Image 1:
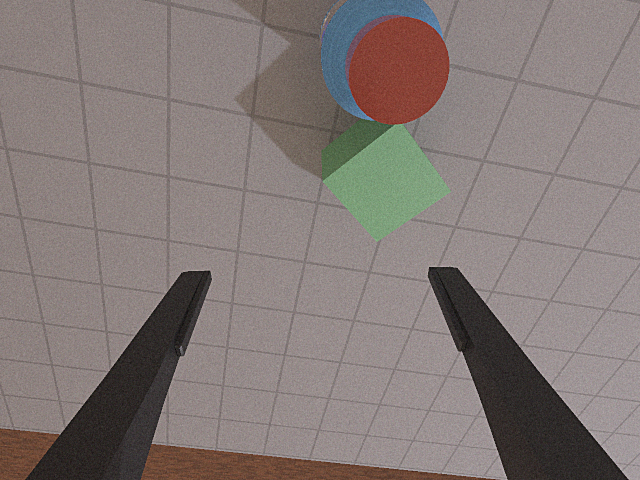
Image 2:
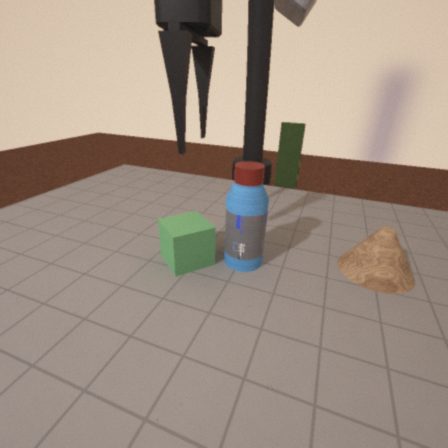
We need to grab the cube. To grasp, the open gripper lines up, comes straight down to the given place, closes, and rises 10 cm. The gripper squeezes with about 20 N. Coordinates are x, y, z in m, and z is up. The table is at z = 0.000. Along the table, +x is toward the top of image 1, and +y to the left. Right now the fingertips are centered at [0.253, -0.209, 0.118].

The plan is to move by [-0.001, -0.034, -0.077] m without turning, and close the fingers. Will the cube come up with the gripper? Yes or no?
Yes

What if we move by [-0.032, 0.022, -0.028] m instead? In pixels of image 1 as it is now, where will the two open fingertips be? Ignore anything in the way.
[186, 296] and [352, 293]

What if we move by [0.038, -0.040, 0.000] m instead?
[333, 166] and [586, 162]

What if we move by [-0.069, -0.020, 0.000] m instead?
[281, 406] and [451, 403]

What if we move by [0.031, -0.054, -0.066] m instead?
[359, 125] and [525, 122]

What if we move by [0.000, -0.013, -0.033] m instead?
[262, 226] and [440, 223]

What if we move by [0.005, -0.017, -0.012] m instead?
[265, 242] and [469, 239]

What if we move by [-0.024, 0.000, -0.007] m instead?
[224, 313] and [414, 310]

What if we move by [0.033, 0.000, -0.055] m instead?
[230, 129] and [406, 126]
